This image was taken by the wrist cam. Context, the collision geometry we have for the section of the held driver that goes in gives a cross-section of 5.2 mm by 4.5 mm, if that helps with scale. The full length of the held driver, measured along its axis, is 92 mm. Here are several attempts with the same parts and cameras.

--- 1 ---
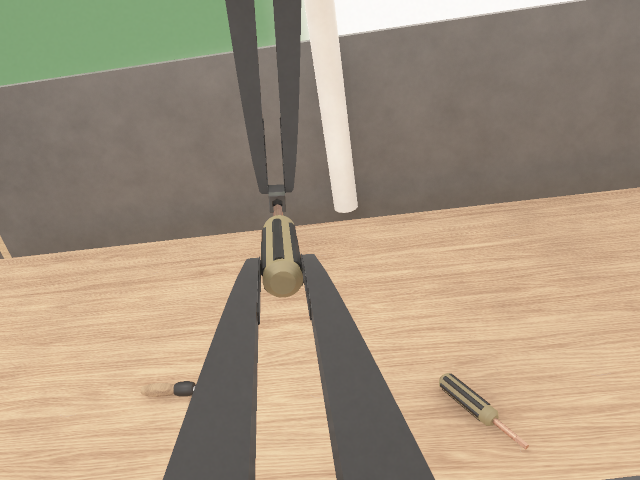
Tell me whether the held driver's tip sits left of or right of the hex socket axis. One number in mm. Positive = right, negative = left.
0.0
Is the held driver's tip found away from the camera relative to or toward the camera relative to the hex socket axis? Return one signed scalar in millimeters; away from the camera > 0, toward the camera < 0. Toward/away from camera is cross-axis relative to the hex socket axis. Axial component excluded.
0.0
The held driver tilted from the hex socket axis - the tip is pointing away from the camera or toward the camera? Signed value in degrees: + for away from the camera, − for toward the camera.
0.0
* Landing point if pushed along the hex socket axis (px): [277, 204]

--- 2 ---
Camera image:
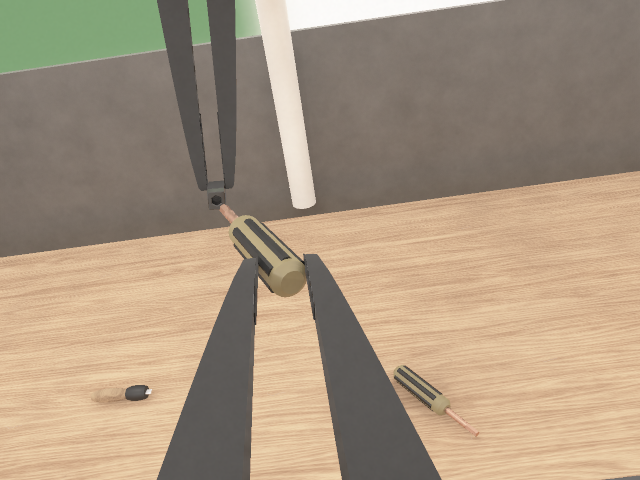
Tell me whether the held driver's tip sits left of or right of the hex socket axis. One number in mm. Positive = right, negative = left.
4.1
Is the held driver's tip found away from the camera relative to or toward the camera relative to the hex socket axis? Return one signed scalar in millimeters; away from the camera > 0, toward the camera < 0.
0.3
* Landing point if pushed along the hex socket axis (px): [223, 201]

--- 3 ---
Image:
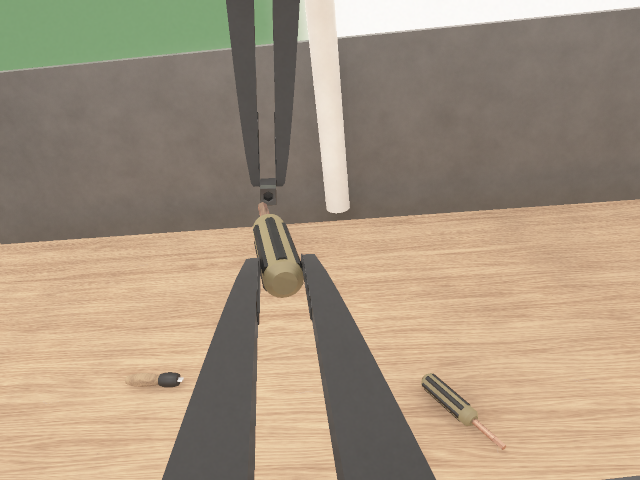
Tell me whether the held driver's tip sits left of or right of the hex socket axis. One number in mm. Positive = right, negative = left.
-3.3
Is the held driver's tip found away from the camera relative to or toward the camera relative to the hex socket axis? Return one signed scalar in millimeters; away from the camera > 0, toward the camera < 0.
0.9
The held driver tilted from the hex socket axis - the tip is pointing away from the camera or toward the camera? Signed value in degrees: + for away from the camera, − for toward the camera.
-1.0
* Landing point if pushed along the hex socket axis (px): [262, 198]

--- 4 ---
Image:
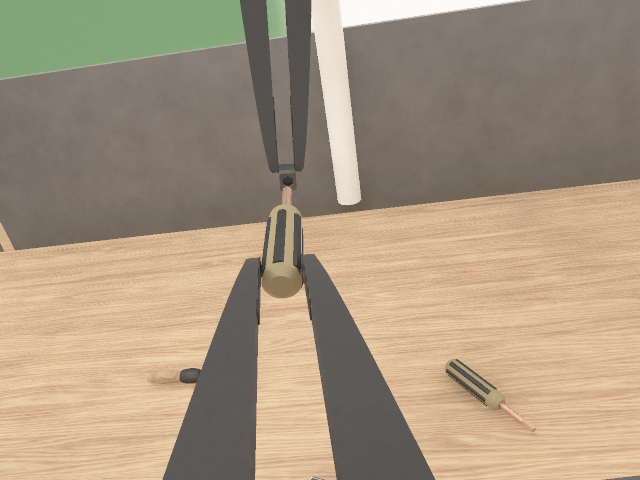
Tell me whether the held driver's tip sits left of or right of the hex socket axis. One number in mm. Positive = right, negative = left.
-1.1
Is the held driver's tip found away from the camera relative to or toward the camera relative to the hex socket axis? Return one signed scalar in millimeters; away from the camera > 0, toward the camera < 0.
1.0
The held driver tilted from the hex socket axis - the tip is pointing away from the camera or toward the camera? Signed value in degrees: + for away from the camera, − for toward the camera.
-7.2
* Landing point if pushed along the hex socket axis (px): [286, 183]
